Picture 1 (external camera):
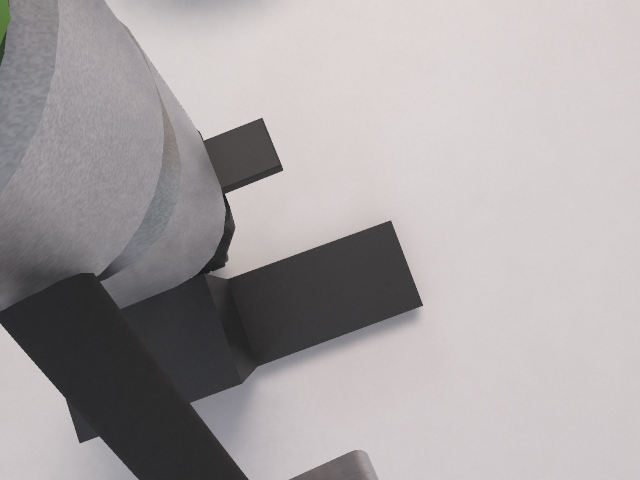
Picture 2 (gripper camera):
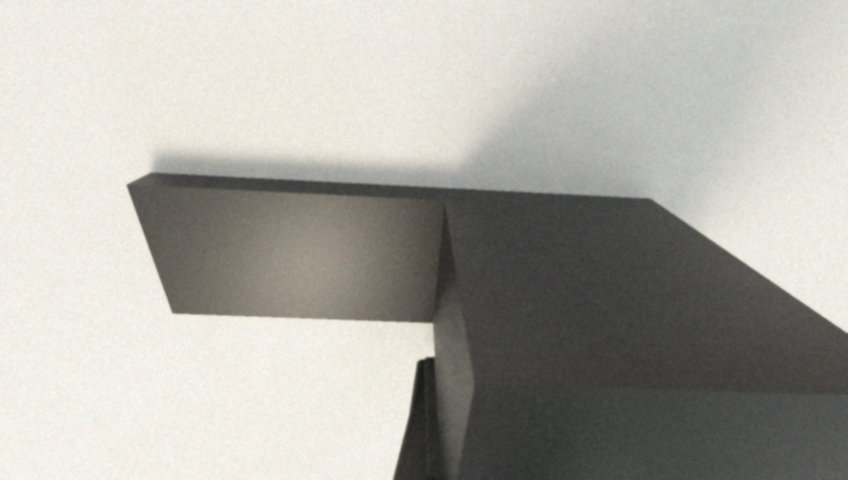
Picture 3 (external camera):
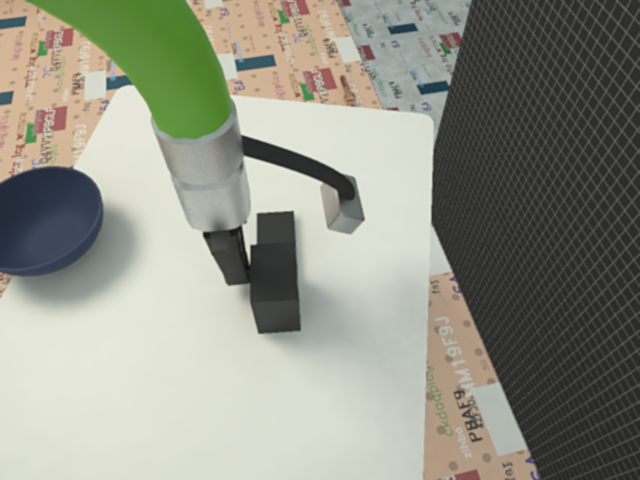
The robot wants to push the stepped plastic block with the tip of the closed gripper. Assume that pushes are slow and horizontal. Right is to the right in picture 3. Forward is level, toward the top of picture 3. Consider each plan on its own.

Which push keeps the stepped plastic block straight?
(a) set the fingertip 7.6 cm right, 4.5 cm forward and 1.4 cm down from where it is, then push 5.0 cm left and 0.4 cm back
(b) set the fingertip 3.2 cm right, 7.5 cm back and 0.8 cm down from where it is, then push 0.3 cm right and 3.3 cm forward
(b)
